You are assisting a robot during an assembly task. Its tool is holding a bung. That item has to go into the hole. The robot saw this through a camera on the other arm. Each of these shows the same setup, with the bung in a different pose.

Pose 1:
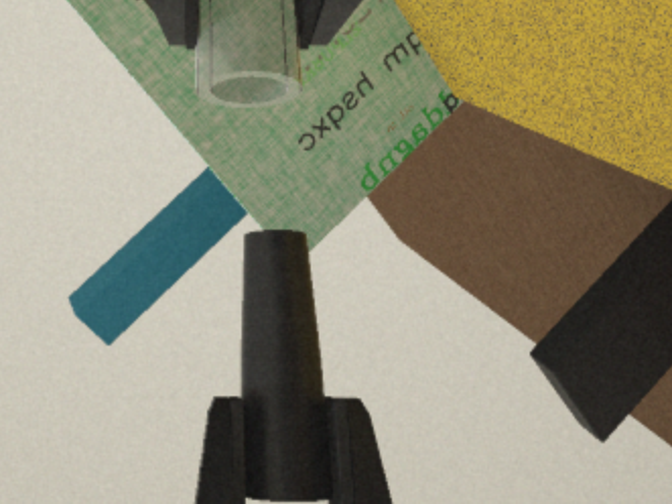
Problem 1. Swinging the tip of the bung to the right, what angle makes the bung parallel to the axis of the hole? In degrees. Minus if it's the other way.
0
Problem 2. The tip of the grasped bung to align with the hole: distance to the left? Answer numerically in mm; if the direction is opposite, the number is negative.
3
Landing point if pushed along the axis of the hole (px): (268,101)
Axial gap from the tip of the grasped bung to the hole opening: 21 mm

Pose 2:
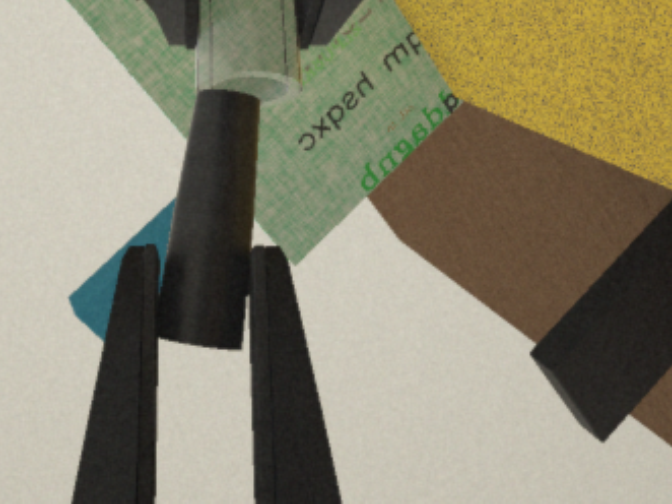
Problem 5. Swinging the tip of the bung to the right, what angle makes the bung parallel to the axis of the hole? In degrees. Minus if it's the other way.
-8
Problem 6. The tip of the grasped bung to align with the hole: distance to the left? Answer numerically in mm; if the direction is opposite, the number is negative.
-3
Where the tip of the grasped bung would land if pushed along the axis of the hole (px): (228,74)
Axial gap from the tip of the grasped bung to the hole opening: 4 mm

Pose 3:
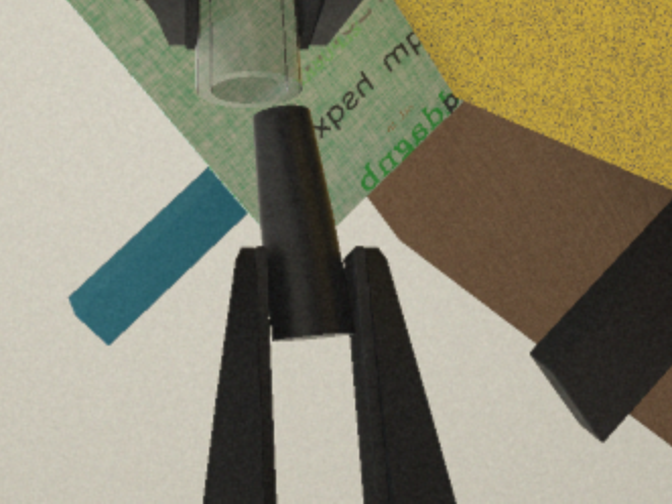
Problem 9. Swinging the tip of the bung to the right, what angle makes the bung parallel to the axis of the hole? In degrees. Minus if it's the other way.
5
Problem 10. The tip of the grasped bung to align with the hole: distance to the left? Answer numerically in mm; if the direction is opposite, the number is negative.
5
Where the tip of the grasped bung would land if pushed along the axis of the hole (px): (280,102)
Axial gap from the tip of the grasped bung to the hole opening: 2 mm

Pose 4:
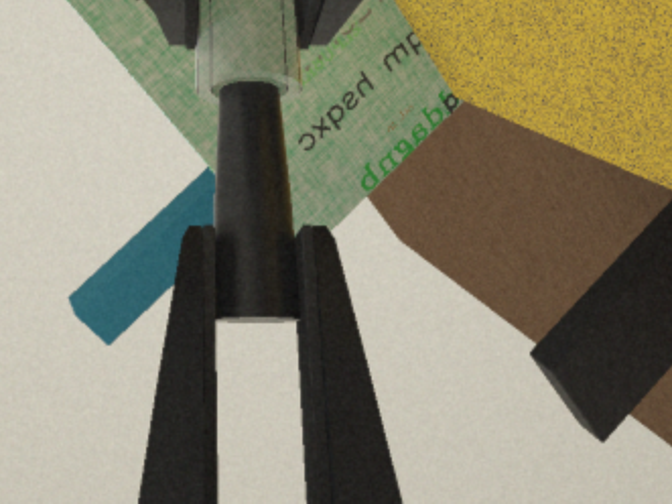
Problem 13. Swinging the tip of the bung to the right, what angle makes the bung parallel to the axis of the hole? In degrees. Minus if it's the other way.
0
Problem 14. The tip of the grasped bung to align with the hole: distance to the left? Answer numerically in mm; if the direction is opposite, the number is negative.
0
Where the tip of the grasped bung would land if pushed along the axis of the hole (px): (249,90)
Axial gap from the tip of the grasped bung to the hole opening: 0 mm

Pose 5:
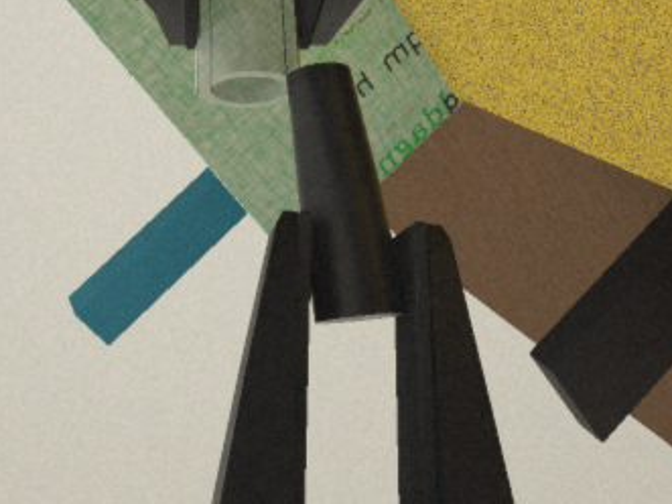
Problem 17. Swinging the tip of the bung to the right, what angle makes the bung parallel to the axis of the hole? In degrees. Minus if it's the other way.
5
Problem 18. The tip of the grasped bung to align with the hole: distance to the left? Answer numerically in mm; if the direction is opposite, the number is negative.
10
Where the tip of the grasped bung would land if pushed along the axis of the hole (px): (318,70)
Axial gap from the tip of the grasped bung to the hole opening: 1 mm

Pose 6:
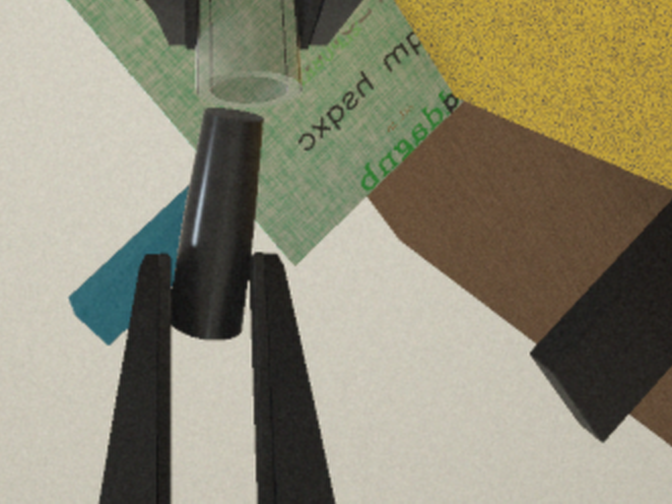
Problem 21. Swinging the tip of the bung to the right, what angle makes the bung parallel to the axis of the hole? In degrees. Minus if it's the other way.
-9
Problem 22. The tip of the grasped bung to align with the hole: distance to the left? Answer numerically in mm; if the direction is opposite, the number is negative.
-2
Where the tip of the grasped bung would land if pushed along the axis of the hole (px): (233,92)
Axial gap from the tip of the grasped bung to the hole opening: 4 mm

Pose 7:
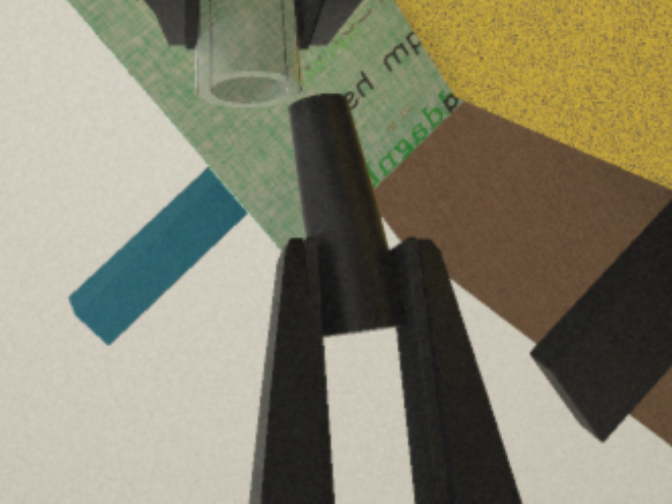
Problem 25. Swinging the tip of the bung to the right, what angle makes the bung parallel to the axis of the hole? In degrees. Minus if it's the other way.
7
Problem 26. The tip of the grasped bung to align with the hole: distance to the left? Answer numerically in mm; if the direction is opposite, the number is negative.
10
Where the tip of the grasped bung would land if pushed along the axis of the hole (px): (316,93)
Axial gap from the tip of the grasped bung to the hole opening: 2 mm

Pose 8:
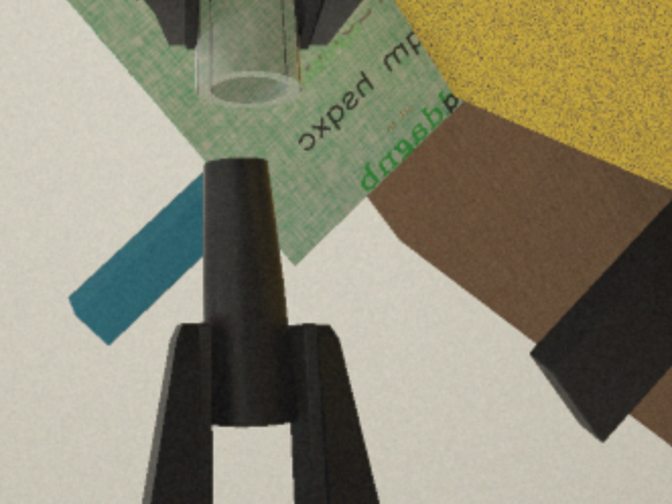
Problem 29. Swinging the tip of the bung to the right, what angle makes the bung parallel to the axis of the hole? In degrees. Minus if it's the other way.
2
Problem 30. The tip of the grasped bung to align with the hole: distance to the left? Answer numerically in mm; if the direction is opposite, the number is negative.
-2
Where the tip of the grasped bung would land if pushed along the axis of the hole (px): (233,83)
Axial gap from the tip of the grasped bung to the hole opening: 12 mm
